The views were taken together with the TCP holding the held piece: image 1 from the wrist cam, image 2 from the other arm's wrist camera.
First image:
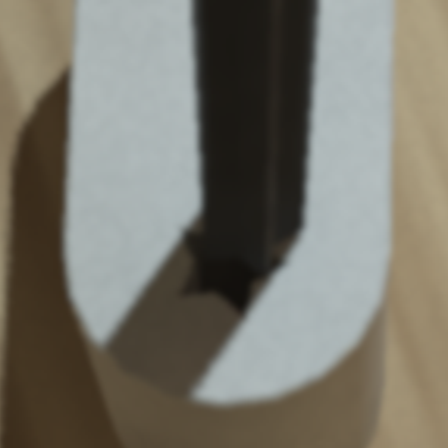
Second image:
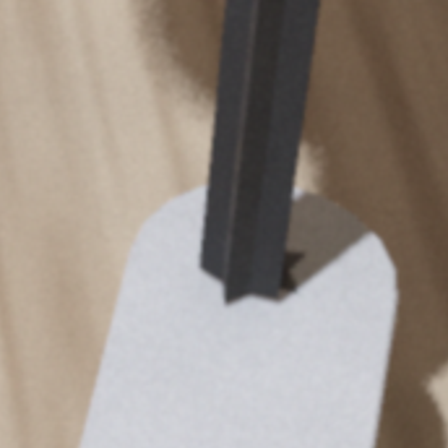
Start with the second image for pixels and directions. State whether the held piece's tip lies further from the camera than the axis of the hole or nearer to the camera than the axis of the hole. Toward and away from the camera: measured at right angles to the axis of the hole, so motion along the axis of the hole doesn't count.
Nearer
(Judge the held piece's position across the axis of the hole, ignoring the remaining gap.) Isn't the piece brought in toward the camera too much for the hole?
Yes
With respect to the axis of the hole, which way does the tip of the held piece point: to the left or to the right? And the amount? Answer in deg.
Right, 3 deg
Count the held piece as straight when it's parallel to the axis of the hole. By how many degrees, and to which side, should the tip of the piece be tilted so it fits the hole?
3° to the left
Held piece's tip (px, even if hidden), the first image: (248, 231)
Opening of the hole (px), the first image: (227, 262)
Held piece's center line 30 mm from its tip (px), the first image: (249, 45)
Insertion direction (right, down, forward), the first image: [0.02, 0.19, 0.98]
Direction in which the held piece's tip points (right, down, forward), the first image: [-0.02, 0.20, 0.98]
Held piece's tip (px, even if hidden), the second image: (243, 277)
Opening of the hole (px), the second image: (263, 264)
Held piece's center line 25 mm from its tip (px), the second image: (269, 69)
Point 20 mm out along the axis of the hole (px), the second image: (295, 102)
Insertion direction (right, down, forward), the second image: [-0.02, 0.64, 0.77]
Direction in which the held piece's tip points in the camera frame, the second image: [0.02, 0.65, 0.76]
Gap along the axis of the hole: 0.3 mm
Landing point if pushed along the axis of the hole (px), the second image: (243, 279)
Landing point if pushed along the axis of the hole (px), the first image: (248, 233)
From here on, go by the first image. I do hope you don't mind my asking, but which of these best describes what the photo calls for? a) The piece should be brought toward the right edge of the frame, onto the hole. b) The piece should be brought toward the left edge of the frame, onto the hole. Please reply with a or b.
b
